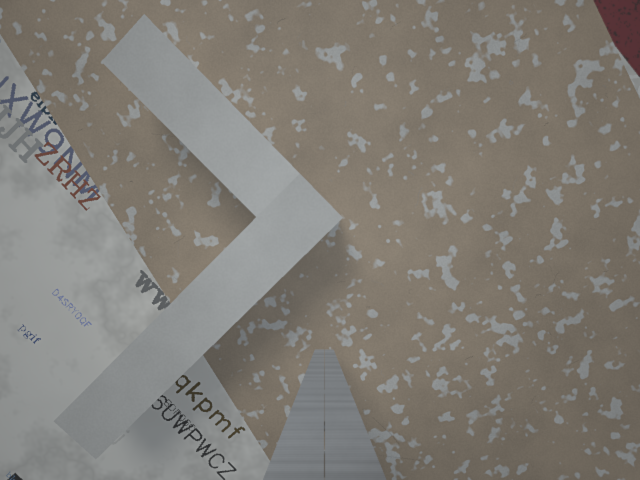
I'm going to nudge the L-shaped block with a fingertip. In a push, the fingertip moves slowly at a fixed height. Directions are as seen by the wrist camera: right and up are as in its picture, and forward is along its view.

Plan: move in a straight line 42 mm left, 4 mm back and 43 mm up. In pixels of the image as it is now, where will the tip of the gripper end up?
[232, 265]

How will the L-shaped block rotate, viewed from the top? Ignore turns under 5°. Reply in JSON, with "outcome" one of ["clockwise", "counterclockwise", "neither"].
{"outcome": "neither"}
